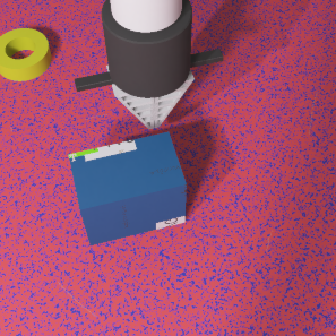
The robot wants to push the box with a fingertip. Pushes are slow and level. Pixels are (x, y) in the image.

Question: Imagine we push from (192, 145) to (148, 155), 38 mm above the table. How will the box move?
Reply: It slides, and turns counterclockwise by about 15° (seen from above).
